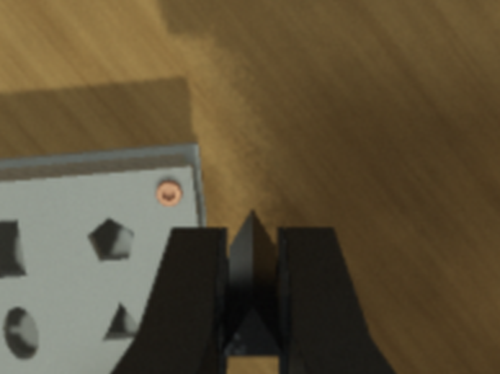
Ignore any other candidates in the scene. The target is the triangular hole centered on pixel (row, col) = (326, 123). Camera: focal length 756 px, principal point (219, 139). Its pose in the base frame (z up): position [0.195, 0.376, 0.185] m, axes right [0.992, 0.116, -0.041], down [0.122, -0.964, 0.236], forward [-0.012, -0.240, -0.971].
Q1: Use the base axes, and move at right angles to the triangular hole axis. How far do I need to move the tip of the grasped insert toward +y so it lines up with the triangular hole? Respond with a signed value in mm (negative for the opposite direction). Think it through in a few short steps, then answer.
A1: Move to the right ≈ -22.7 mm, along [1.00, -0.09, 0.00]
Move away from the viewer ≈ 37.8 mm, along [-0.09, -1.00, 0.00]
y: -22.7 × -0.09 + 37.8 × -1.0 = -35.8 mm
Final answer: -35.8
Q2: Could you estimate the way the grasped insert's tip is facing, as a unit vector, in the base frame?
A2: [0.00, 0.00, -1.00]
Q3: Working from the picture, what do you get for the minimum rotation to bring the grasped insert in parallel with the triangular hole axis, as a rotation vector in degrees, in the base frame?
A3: [0, 0, 0]
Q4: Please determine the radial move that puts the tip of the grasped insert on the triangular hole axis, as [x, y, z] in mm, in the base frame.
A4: [-26.0, -35.6, 0.0]
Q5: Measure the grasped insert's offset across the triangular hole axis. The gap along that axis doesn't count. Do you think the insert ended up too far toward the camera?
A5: Yes
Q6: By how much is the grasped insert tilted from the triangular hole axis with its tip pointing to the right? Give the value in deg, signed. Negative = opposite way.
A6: 0
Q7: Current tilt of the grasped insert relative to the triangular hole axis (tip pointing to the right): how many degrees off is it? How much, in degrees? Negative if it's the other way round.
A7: 0
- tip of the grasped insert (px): (252, 233)
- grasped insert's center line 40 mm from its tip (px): (252, 332)
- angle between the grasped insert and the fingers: 9 degrees
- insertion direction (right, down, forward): [0.04, -0.24, 0.97]
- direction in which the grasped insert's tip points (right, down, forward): [0.04, -0.24, 0.97]
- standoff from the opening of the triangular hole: 22.5 mm
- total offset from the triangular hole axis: 44.1 mm
